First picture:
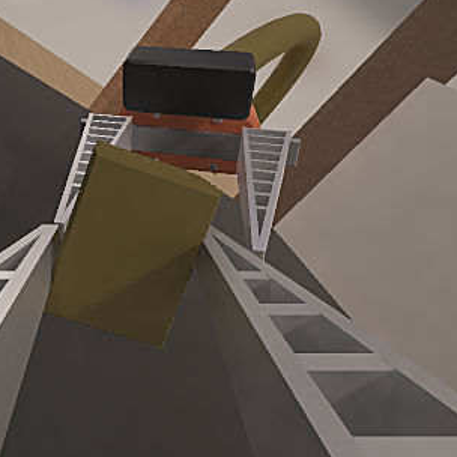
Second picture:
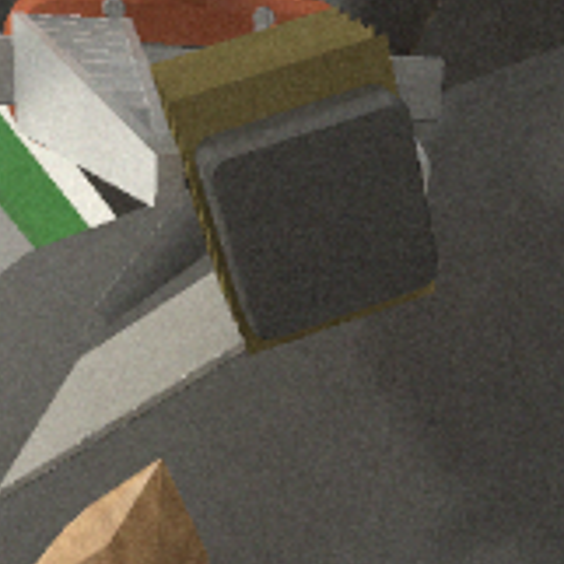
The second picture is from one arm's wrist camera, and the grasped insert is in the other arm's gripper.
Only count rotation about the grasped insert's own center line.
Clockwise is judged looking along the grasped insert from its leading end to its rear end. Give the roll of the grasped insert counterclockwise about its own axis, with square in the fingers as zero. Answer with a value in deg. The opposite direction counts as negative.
19

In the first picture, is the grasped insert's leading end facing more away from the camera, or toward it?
away

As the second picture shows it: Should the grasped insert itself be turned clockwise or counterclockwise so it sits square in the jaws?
clockwise

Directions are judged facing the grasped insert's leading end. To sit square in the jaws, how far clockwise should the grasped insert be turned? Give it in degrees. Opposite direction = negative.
19
